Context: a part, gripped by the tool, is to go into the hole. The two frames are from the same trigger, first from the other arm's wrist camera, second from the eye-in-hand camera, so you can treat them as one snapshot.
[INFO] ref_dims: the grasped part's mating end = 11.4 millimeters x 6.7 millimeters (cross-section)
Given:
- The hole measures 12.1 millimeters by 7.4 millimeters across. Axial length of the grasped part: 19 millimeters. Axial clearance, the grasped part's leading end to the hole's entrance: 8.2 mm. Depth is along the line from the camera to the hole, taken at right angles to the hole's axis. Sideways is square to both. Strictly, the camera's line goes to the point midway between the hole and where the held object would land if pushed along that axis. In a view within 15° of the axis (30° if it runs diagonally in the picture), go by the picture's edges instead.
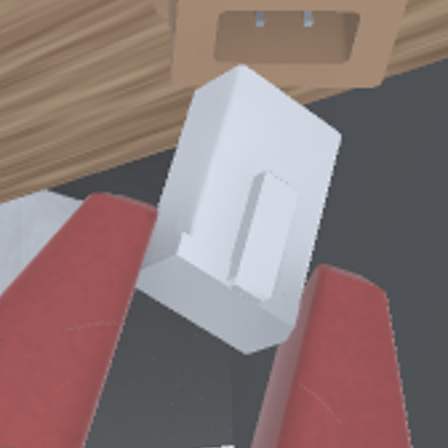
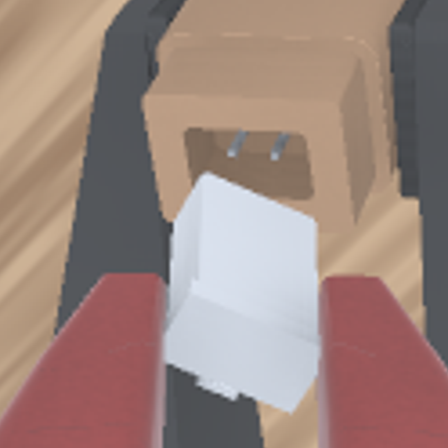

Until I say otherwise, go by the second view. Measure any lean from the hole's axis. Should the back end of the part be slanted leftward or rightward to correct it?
It should be slanted leftward.

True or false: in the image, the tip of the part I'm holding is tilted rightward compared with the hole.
False

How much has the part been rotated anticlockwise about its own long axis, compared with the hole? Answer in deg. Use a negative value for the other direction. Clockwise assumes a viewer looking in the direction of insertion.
-34

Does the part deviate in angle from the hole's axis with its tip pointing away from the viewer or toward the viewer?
Away

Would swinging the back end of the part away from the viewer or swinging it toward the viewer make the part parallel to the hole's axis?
Away

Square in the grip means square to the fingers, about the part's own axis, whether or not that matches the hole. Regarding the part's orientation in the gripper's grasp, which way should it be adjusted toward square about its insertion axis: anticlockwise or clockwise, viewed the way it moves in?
Anticlockwise

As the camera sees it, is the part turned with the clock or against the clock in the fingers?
with

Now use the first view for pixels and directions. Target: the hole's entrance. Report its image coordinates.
(285, 37)

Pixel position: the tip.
(268, 111)

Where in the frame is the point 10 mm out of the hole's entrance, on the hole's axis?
(292, 134)

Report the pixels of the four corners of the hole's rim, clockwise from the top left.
(219, 10), (362, 11), (348, 64), (212, 63)

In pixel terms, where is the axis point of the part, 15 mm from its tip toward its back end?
(225, 262)

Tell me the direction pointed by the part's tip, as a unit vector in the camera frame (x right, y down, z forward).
[0.27, -0.84, 0.46]

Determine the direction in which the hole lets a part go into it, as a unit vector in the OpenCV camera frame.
[0.00, -0.88, 0.47]

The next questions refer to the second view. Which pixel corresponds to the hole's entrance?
(248, 164)

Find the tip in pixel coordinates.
(244, 221)

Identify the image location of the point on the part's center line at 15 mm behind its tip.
(242, 324)

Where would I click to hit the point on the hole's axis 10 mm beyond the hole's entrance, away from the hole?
(216, 225)

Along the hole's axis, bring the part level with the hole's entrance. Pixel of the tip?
(269, 171)

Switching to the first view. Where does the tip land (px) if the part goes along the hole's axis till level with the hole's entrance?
(263, 32)

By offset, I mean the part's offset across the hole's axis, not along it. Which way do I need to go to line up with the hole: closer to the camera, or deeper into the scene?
Deeper into the scene.

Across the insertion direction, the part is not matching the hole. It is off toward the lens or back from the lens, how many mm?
Toward the lens, 1.0 mm.
